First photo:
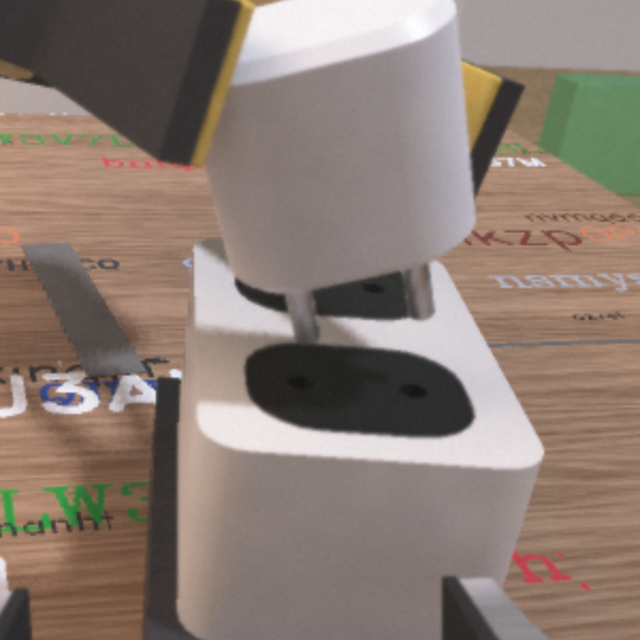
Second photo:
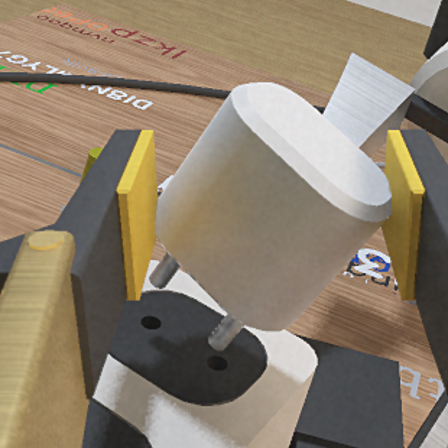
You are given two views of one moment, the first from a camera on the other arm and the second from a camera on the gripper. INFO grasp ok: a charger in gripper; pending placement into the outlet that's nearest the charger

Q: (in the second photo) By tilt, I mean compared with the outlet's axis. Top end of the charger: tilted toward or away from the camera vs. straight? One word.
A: toward
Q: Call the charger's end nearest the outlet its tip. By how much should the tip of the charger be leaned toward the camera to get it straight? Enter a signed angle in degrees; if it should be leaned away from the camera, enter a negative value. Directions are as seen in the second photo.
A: 3°
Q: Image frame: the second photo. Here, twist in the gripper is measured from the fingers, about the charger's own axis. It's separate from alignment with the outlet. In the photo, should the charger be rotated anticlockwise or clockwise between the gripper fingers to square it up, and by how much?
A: It should be rotated 32° anticlockwise between the fingers.
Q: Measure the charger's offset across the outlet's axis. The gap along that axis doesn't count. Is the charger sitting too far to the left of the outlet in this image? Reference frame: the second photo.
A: Yes
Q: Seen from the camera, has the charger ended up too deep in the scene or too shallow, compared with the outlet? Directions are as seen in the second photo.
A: Too shallow
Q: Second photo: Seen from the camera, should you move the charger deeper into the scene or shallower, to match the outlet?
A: Deeper
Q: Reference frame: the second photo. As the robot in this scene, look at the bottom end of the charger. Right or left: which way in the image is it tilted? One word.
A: left
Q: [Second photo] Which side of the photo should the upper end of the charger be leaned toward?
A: The left.
